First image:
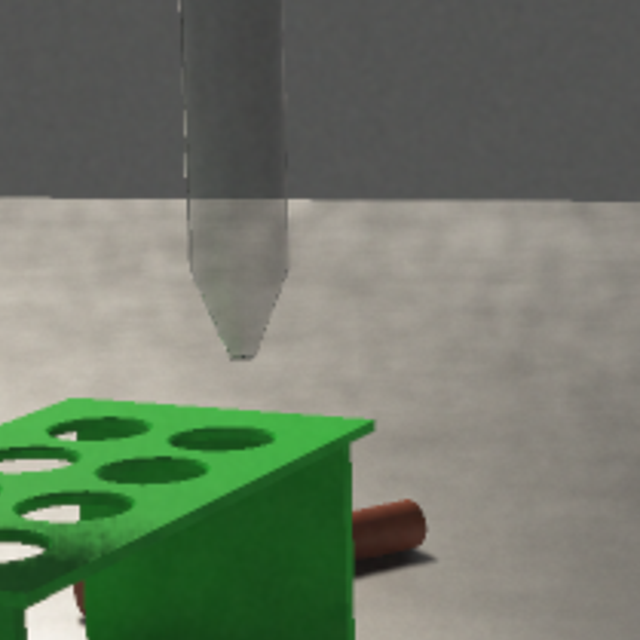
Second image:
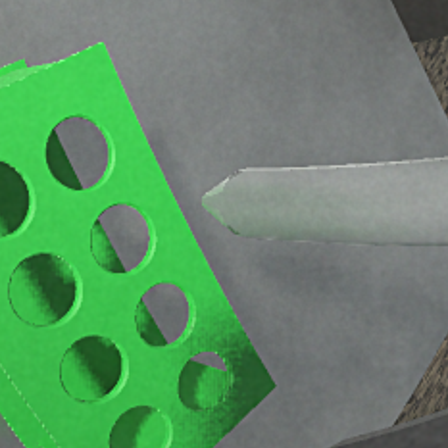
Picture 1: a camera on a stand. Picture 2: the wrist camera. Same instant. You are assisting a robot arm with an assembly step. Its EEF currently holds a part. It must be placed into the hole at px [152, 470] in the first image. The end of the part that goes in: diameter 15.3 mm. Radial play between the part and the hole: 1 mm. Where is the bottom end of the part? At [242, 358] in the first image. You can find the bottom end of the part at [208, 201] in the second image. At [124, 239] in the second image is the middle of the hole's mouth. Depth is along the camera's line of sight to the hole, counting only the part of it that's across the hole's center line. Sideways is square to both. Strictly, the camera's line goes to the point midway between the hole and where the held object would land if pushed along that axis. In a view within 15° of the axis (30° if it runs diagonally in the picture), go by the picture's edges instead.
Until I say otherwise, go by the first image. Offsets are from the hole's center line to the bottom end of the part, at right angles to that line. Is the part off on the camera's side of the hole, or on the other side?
the camera's side

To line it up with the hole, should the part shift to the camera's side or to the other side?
the other side

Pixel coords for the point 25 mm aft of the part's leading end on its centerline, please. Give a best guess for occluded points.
[237, 193]

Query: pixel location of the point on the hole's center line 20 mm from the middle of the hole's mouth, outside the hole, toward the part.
[146, 344]

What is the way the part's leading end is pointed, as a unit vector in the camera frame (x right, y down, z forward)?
[0.04, 0.97, 0.25]

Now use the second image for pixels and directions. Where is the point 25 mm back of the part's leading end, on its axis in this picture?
[286, 204]

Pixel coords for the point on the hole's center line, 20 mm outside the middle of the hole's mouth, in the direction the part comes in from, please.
[174, 249]

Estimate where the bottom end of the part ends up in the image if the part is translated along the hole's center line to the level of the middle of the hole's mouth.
[162, 197]

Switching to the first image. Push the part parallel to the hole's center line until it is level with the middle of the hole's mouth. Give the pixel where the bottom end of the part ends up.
[246, 472]
